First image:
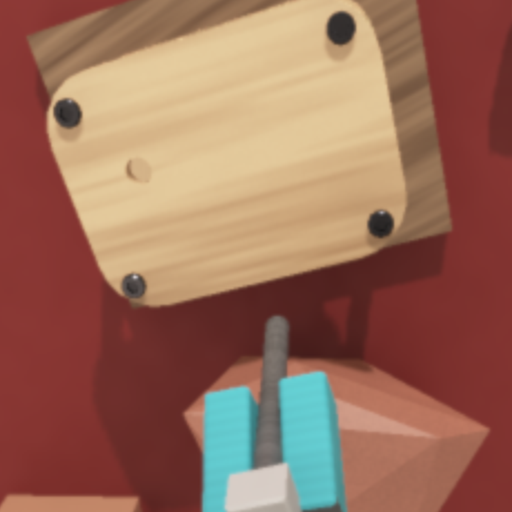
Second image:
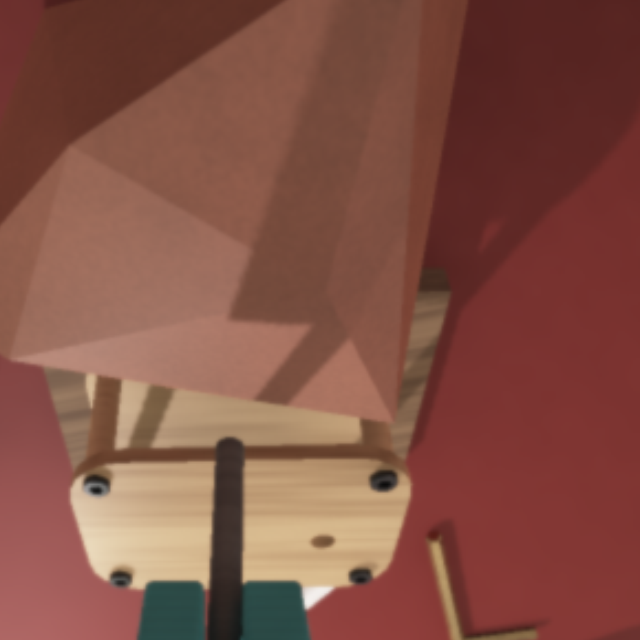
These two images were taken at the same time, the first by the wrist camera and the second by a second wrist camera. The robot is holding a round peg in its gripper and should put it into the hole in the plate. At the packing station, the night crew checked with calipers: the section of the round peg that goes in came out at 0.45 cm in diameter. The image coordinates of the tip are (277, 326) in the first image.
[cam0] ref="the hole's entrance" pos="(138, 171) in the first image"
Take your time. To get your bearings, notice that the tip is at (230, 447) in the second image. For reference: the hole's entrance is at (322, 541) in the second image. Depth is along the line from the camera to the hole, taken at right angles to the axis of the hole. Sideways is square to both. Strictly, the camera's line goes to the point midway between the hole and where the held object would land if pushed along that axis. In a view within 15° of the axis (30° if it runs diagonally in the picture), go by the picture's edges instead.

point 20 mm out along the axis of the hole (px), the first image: (109, 199)
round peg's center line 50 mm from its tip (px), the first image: (266, 487)
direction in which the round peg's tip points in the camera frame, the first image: [0.04, -0.60, 0.80]
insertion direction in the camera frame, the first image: [0.09, -0.54, 0.84]
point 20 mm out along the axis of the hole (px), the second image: (332, 638)
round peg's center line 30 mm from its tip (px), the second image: (224, 616)
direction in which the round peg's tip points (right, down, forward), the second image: [0.05, -0.75, 0.67]
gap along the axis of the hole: 4 mm
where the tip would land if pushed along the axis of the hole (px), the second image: (229, 428)
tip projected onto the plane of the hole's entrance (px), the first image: (279, 319)

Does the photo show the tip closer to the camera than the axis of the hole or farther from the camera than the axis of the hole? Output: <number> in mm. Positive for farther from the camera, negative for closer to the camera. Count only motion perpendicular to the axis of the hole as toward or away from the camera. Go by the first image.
12

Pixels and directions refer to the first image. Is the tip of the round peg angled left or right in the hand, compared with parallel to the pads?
left

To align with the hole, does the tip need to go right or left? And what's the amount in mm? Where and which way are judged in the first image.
left, 36 mm

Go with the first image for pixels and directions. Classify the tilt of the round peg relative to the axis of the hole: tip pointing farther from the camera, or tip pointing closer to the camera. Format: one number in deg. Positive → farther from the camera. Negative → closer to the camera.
-2.0
